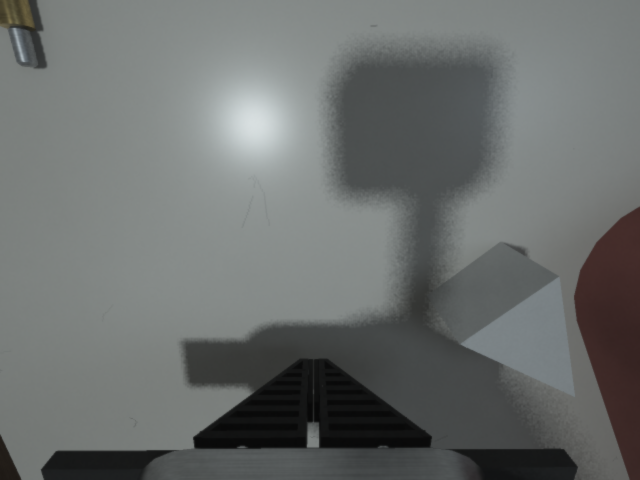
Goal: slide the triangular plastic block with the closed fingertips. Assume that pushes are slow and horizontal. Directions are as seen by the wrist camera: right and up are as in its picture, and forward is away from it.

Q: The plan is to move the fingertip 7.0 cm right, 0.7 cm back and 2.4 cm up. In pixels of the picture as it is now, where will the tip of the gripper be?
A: (497, 311)

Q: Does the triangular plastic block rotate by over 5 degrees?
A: Yes.
